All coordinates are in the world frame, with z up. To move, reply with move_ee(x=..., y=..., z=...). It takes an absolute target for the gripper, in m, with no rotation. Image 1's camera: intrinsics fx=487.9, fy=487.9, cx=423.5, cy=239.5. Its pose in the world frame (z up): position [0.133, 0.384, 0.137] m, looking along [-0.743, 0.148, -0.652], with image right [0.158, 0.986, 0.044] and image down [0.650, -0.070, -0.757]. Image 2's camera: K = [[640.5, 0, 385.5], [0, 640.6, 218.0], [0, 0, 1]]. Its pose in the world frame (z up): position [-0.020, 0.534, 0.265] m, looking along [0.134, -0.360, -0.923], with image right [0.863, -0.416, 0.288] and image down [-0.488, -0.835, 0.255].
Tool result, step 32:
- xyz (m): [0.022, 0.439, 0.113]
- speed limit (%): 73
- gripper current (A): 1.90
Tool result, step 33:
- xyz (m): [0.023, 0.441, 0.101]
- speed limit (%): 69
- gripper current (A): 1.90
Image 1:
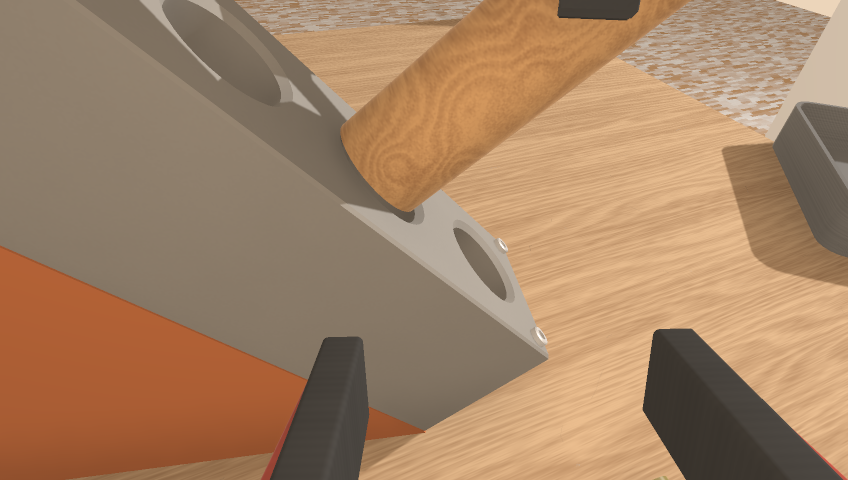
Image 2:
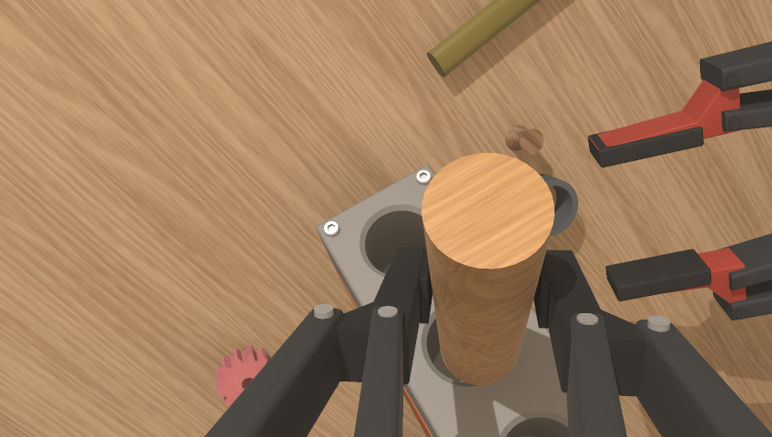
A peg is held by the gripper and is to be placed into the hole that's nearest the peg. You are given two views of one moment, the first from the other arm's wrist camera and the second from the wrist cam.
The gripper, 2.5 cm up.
move_ee(x=0.023, y=0.441, z=0.126)
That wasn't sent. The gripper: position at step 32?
[0.022, 0.439, 0.113]
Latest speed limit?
69%
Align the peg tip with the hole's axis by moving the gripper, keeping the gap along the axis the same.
move_ee(x=0.020, y=0.444, z=0.098)
